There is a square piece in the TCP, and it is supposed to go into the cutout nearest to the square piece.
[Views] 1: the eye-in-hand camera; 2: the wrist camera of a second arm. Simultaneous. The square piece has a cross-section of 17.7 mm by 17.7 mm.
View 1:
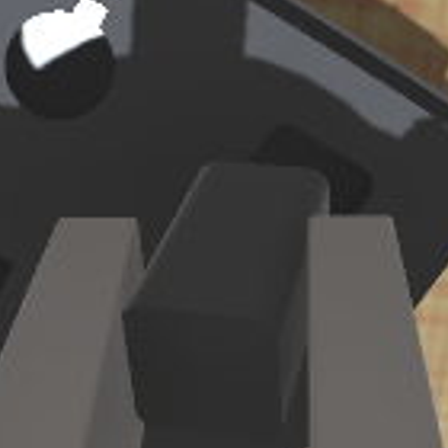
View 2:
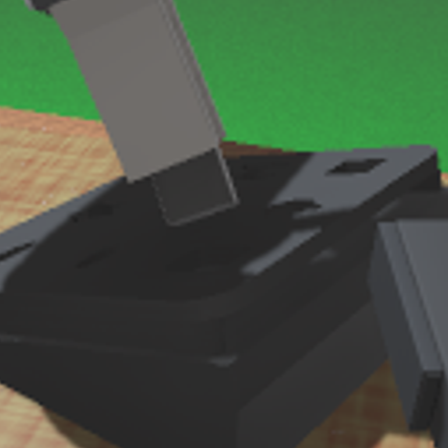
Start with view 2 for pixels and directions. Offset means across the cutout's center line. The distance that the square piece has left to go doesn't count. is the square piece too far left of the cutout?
no
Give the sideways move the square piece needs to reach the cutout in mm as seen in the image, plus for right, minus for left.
-1.6 mm
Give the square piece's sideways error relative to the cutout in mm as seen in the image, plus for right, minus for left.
+1.6 mm
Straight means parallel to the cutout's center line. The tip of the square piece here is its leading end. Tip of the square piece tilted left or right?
Right
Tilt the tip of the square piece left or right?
Left
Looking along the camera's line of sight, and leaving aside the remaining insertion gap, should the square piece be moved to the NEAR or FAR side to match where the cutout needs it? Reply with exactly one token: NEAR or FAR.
NEAR
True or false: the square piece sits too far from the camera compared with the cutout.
True
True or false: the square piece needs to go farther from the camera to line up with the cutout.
False
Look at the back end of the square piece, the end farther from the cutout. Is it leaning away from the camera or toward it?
Away
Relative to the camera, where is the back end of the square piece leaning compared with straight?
Away from the camera
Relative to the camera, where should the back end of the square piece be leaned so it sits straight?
Toward the camera
